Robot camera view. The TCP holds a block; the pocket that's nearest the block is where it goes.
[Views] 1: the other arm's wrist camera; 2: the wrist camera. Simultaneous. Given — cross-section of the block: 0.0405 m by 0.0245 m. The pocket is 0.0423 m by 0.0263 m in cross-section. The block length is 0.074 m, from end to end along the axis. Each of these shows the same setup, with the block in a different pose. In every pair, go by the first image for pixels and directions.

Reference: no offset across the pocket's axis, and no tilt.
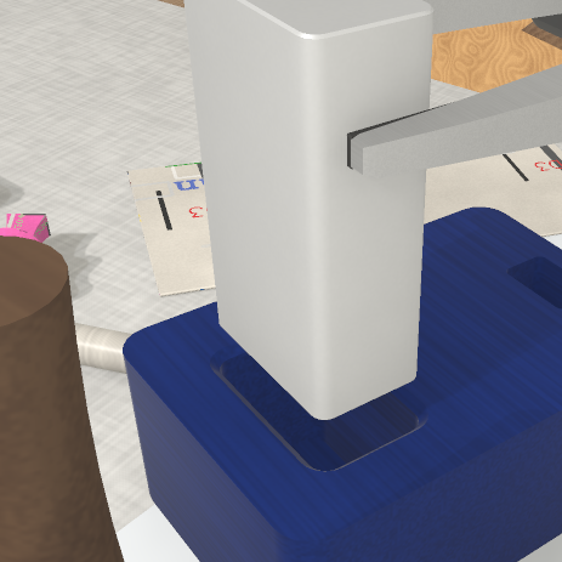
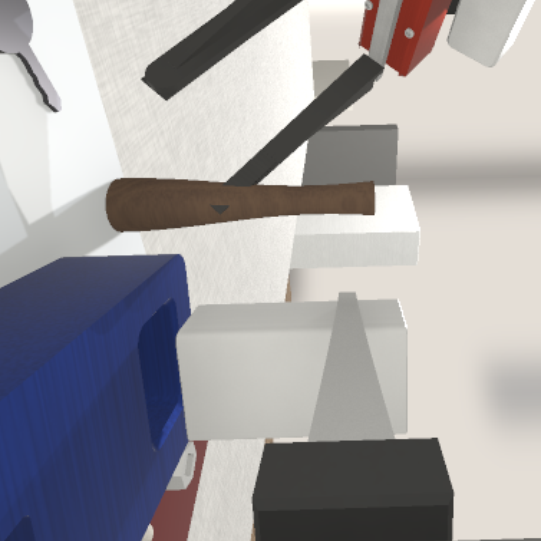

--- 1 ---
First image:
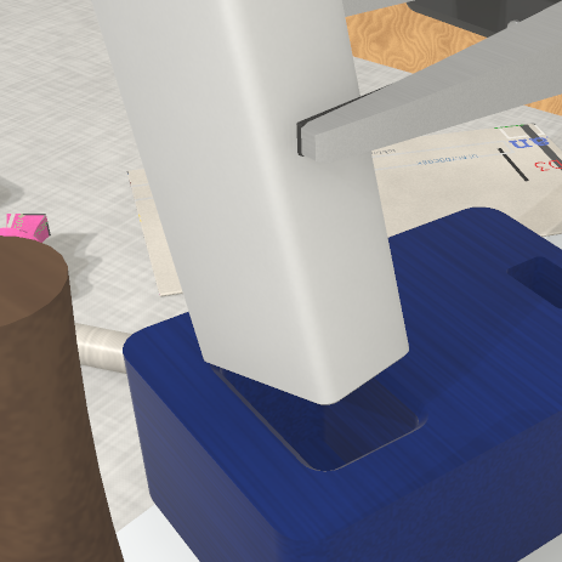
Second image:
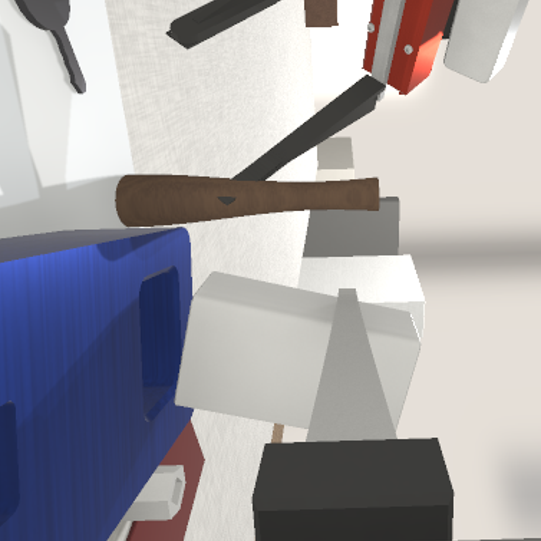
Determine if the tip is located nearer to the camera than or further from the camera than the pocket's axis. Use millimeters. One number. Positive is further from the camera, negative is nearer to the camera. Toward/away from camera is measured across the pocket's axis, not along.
-1.3

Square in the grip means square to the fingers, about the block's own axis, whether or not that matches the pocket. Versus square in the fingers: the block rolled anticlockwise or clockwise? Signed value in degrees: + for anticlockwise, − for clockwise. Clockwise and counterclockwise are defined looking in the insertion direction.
0.1
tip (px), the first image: (304, 355)

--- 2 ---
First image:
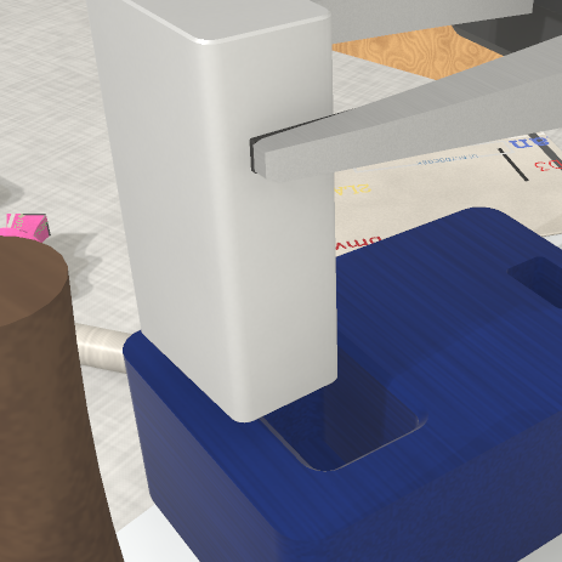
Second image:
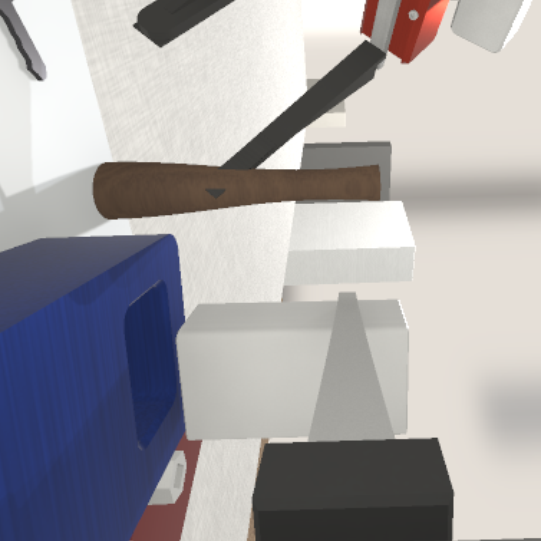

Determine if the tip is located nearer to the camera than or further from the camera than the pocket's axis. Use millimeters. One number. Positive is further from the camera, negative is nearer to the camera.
3.6

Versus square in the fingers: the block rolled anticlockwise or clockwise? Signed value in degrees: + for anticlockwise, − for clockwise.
0.0
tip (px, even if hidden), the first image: (237, 353)

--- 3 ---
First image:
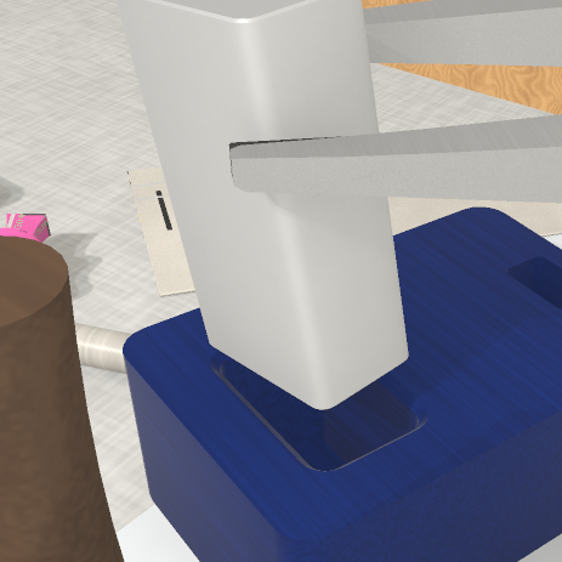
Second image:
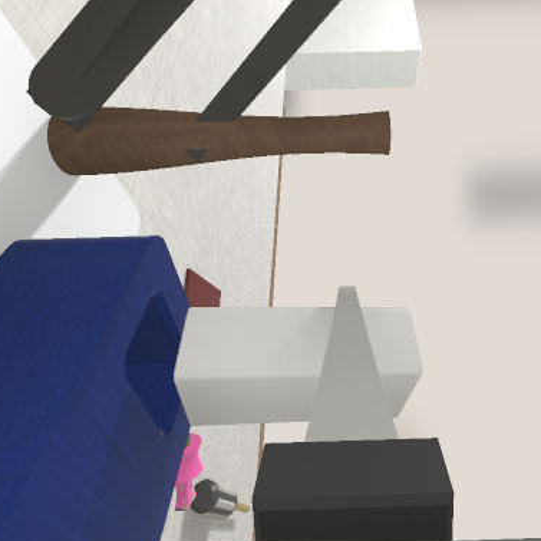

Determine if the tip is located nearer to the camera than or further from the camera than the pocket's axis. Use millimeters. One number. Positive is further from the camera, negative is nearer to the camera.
2.8

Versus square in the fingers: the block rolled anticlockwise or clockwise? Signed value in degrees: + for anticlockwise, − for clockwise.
32.2
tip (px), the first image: (306, 349)

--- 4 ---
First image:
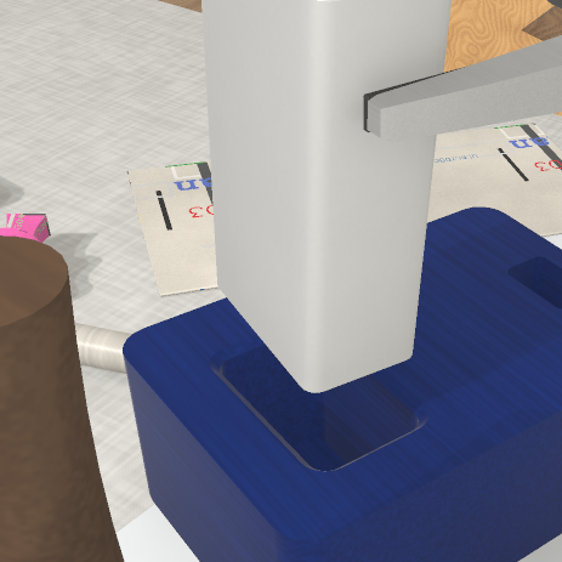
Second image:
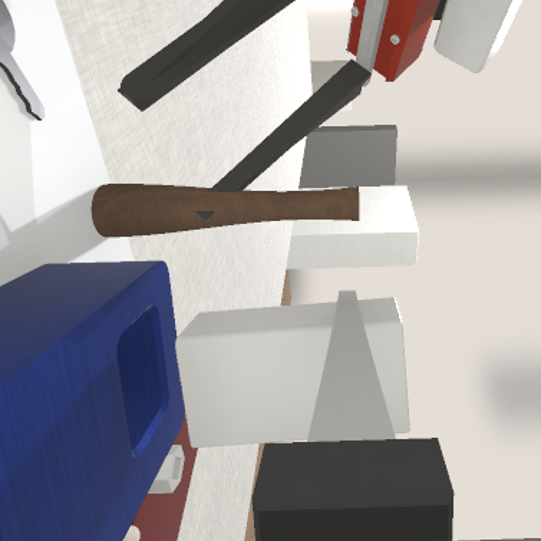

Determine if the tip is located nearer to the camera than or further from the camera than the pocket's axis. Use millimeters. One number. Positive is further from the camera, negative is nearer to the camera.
0.5

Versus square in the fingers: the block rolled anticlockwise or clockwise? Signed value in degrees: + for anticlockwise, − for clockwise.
-3.7
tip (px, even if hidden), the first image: (312, 318)
